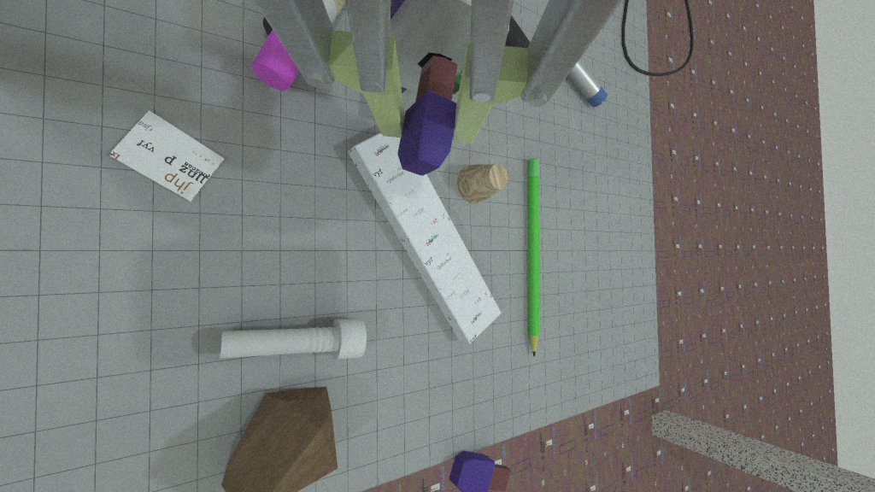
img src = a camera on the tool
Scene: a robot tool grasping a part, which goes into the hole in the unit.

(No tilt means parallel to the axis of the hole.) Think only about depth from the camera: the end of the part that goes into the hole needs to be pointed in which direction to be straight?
Toward the camera
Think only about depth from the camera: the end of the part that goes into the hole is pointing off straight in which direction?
Away from the camera
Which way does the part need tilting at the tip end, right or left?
Left
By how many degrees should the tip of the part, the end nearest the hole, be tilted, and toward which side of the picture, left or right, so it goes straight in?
5° to the left
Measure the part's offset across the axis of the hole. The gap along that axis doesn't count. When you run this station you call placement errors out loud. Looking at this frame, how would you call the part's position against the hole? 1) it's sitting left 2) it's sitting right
2
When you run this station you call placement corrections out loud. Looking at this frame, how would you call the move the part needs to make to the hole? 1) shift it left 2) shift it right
1
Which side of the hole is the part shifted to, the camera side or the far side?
The camera side, 8 mm.
